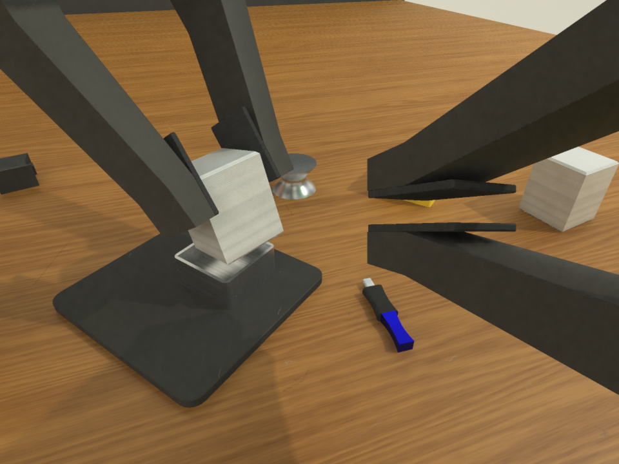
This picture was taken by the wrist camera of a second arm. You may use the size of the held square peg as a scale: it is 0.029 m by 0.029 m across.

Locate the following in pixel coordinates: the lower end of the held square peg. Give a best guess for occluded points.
(239, 241)
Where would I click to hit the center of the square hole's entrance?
(225, 250)
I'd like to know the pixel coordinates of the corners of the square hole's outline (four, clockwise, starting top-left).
(177, 255), (224, 225), (271, 245), (226, 281)
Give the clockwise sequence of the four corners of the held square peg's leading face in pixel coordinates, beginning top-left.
(199, 249), (248, 222), (280, 233), (229, 264)
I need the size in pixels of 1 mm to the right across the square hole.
2.3
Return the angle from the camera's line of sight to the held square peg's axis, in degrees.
65.8°
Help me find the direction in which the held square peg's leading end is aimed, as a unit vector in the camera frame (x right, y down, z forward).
[0.24, 0.87, 0.44]
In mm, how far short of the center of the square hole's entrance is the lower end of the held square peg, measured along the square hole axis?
6.0 mm
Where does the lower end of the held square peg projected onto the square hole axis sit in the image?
(223, 239)
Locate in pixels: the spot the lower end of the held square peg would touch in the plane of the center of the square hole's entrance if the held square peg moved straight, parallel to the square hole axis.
(240, 252)
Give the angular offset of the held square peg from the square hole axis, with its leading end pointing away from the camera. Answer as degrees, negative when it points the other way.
-11.2
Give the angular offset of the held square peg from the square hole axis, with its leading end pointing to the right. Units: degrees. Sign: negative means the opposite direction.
12.0
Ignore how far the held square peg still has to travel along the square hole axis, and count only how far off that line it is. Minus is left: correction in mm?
-6.8 mm
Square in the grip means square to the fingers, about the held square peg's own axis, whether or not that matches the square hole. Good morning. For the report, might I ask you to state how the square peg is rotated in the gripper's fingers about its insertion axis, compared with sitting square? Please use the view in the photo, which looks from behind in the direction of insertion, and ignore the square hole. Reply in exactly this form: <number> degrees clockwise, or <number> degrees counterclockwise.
14.4 degrees clockwise
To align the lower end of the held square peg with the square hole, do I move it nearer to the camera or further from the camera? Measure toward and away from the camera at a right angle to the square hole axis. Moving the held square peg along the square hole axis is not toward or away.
further
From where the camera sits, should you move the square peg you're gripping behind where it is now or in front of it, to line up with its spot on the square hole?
Behind
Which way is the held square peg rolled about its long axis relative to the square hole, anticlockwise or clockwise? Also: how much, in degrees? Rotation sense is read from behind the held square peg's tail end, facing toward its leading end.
clockwise, 13.6°
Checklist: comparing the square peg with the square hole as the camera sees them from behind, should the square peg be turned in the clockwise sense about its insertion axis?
No
